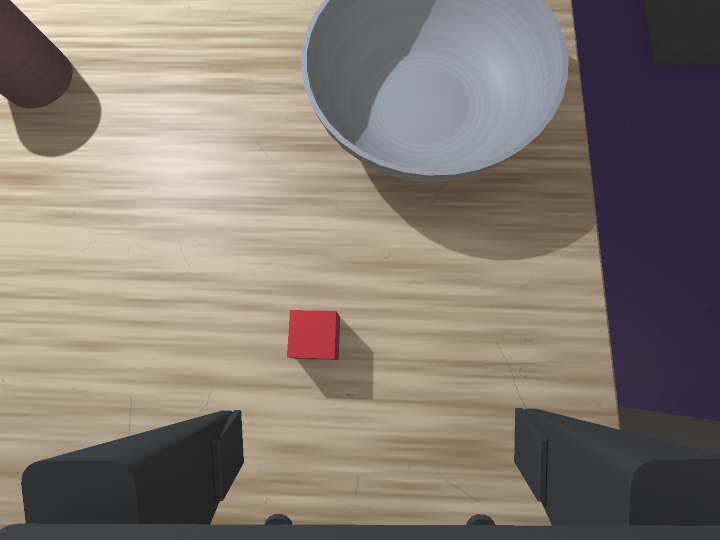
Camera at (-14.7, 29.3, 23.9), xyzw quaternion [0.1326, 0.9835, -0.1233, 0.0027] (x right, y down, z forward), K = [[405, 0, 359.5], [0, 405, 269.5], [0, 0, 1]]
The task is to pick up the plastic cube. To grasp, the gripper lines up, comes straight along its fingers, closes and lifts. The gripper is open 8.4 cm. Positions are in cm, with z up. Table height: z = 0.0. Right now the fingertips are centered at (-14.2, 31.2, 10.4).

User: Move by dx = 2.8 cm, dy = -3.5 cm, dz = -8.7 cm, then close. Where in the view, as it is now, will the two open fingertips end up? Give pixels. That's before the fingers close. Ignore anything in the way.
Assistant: (231, 357) and (386, 356)

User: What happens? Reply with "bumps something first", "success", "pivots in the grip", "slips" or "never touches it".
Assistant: success

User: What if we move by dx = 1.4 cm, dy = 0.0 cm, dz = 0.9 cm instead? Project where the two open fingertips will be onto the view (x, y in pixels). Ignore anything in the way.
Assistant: (188, 453) and (479, 452)

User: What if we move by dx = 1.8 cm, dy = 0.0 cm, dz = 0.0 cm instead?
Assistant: (187, 451) and (458, 450)

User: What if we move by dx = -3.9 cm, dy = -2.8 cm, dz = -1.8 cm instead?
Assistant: (346, 323) and (573, 320)
